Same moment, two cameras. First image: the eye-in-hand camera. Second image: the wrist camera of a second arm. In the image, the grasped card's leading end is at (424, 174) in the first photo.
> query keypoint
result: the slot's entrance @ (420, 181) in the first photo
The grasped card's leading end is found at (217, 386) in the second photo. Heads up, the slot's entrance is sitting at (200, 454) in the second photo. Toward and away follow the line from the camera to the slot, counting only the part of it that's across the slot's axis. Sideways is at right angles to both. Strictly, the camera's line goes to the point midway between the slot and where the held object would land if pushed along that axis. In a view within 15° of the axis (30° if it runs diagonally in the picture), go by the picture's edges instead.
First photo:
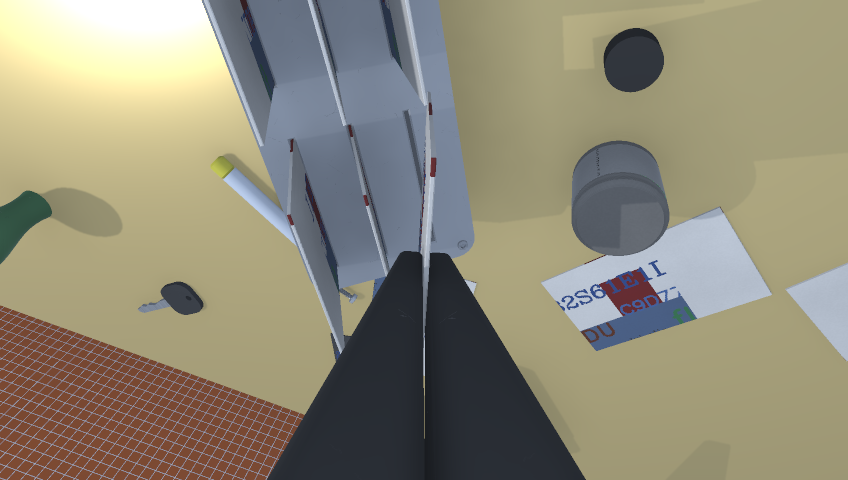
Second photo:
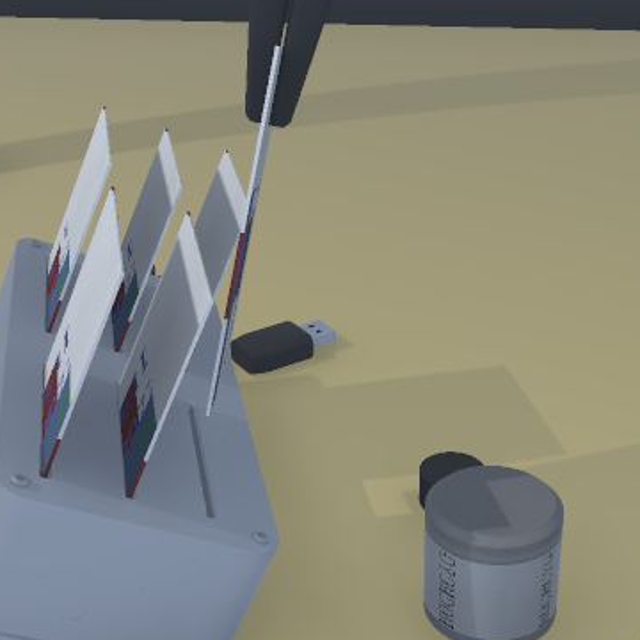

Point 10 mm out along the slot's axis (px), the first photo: (426, 194)
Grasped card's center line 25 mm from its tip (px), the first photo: (424, 198)
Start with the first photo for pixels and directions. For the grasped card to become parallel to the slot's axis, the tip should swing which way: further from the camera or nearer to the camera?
Nearer
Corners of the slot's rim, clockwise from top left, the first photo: (404, 114), (408, 113), (434, 239), (431, 240)
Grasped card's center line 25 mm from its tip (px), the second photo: (235, 292)
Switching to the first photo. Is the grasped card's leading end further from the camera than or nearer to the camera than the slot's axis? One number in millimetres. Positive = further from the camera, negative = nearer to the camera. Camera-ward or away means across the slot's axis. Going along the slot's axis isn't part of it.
-9.8
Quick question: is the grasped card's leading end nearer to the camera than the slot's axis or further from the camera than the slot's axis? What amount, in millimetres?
9.8 mm nearer
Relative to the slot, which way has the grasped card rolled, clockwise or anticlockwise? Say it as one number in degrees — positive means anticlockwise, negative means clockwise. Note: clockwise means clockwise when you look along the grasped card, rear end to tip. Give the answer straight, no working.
-15
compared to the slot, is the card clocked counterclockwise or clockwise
clockwise
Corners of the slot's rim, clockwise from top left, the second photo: (187, 402), (193, 403), (214, 515), (208, 514)
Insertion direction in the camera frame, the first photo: [-0.19, -0.52, 0.83]
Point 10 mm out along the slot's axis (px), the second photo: (214, 421)
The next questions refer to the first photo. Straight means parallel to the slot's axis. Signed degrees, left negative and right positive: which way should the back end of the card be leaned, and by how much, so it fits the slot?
+7°
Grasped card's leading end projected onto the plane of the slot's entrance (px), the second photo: (196, 434)
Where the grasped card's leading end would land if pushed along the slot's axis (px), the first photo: (416, 157)
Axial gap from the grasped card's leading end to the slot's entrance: 15.0 mm
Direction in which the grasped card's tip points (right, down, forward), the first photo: [0.00, -0.39, 0.92]
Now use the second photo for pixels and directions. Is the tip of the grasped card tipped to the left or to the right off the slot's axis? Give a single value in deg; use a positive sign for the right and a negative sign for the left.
12
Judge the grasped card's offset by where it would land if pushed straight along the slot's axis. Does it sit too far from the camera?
Yes.
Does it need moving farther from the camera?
No.
